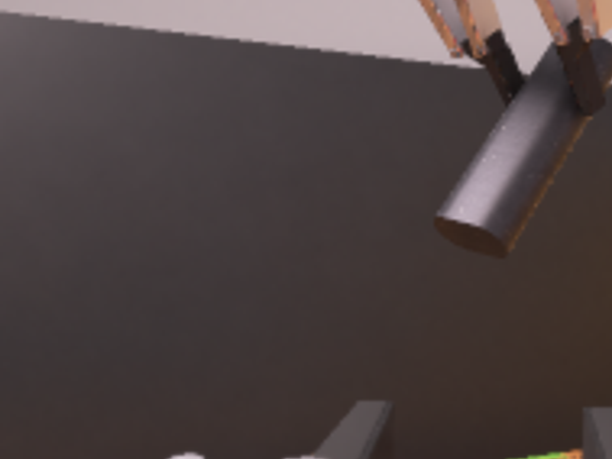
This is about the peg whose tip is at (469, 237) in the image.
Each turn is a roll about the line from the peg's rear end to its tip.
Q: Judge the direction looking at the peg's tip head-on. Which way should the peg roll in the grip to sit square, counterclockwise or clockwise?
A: Counterclockwise

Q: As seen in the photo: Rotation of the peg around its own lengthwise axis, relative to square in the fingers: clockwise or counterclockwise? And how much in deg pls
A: 14° clockwise

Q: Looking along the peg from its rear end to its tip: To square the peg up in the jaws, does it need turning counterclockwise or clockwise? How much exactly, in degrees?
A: 14° clockwise

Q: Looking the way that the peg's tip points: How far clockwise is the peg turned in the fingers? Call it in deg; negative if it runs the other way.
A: -14
